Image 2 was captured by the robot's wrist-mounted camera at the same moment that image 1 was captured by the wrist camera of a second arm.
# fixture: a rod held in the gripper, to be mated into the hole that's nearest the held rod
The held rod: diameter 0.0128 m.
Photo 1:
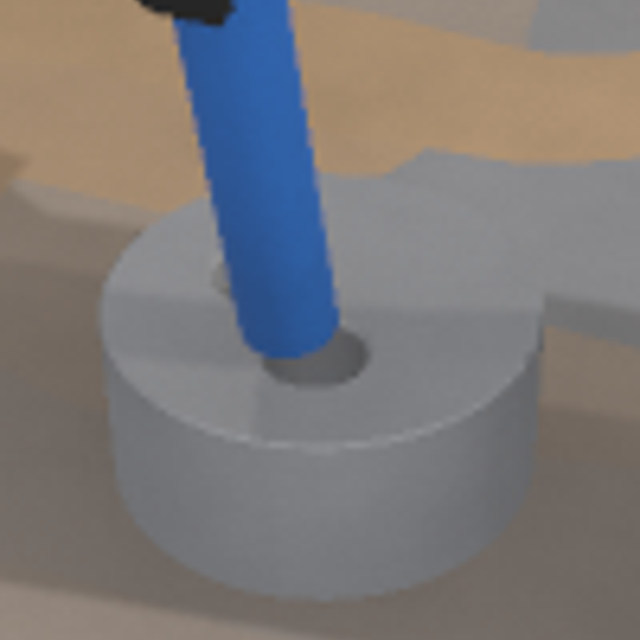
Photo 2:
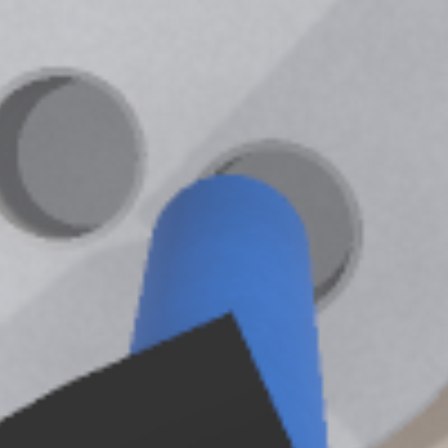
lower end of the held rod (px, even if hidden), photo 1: (289, 325)
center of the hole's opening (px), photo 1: (315, 350)
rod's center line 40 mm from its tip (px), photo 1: (244, 85)
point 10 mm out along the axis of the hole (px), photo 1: (314, 288)
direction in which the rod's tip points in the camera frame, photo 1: [0.06, 0.65, 0.76]
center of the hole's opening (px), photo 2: (271, 232)
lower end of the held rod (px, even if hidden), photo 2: (229, 252)
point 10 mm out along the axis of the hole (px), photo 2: (266, 238)
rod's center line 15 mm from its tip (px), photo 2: (227, 299)
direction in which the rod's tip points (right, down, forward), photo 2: [0.04, 0.00, 1.00]
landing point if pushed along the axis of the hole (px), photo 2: (231, 250)
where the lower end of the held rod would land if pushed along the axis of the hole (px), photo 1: (290, 343)
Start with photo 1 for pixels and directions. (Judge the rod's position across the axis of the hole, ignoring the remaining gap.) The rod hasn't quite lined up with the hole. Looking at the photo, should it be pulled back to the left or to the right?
It should be pulled back to the right.
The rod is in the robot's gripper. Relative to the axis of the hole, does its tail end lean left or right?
left
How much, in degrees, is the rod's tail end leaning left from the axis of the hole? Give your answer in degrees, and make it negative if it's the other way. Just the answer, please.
6.0
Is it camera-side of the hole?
No.
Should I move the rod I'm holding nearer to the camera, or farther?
I should move it nearer.
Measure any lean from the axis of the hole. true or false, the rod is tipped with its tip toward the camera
false
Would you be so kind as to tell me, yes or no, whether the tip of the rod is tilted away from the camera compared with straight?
Yes
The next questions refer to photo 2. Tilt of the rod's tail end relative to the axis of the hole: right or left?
right
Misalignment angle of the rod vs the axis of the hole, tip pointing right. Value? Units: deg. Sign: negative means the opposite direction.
-2.5
